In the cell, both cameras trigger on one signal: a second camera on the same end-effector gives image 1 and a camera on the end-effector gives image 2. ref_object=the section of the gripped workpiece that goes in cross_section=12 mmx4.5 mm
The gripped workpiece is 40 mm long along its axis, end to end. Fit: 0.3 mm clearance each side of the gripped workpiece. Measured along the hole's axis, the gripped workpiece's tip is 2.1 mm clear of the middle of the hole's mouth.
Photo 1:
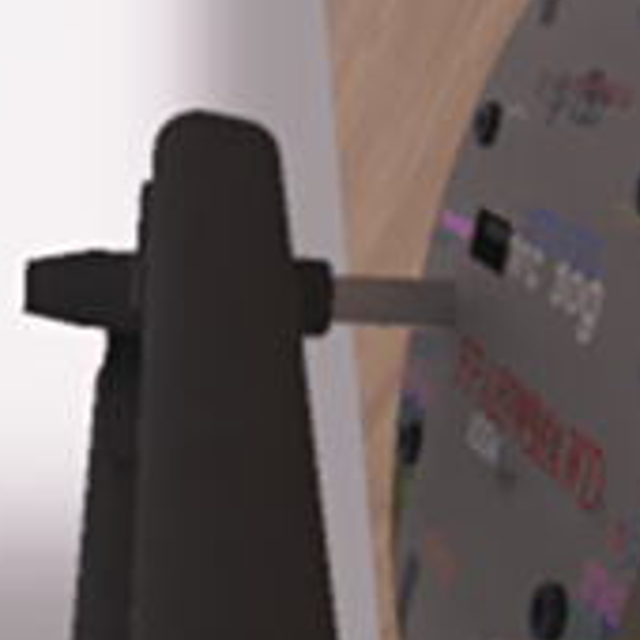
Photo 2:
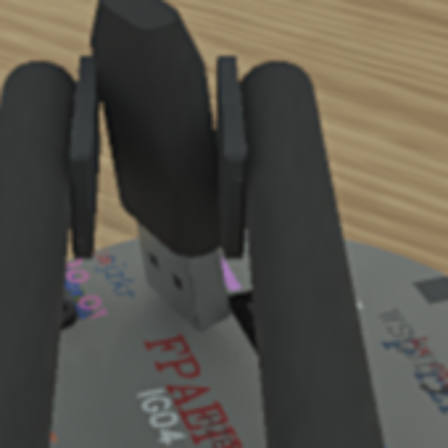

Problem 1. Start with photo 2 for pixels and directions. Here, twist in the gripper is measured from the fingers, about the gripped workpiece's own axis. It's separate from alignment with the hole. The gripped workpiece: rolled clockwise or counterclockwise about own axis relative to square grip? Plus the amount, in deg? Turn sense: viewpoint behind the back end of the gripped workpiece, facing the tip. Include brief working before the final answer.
Across its tip, its midline runs from [172, 308] to [203, 292]
Square in the fingers, that would run from [169, 302] to [207, 298]
So it's rolled about 32° counterclockwise
Final answer: Counterclockwise, 32 degrees

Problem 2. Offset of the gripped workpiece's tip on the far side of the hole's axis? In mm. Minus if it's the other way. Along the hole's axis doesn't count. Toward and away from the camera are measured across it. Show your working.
Photo 2: tip at [188, 300], hole at [259, 322]
Photo 1: tip at [440, 305], hole at [490, 240]
Let g be the gap along the axis, d the offset away from photo 2's camera, and s the offset to the right in photo 2
s ≈ -8.6 mm
In photo 2 it looks 2.0 mm out along the axis: 0.79 g + 0.61 d + 0.02 s = 2.0
In photo 1 it looks 3.4 mm out along the axis: 0.95 g + 0.26 d - 0.14 s = 3.4
Solving: g = 2.1 mm, d = 0.9 mm
Final answer: 0.9

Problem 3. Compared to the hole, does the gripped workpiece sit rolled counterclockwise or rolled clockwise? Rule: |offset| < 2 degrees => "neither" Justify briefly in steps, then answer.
Across its tip, its midline runs from [172, 308] to [203, 292]
Matched to the hole, that would run from [170, 306] to [205, 294]
So it's rolled about 13° counterclockwise
Final answer: Counterclockwise

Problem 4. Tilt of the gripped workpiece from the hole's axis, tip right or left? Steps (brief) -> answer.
Tip at [188, 300]
30 mm back along its center line: [152, 87]
If it were straight, that would be at [193, 80]
The difference has a component of 40.7 px left
At about 9.1 px/mm, that's 40.7 / 9.1 = 4.5 mm
Its back end leans asin(4.5 / 30) = 9° that way, so its tip points right
Final answer: Right

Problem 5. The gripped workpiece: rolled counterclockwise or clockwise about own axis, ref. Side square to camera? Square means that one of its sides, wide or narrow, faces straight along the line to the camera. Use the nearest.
Counterclockwise

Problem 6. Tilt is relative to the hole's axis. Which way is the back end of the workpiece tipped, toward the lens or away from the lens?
Toward the lens

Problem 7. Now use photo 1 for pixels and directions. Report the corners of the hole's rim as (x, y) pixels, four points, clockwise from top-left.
[479, 204], [515, 225], [502, 278], [467, 254]

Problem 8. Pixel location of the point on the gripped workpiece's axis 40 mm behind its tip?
[27, 287]

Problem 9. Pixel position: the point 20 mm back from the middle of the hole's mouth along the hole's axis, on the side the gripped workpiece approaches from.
[286, 198]

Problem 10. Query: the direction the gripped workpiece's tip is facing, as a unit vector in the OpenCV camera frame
[0.99, 0.05, 0.10]

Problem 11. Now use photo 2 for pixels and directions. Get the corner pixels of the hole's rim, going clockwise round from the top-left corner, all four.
[221, 295], [260, 288], [300, 350], [259, 359]

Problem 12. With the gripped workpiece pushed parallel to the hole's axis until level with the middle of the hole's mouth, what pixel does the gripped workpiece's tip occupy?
[187, 314]

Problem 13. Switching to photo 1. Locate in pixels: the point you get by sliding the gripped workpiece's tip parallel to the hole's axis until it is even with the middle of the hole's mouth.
[460, 309]
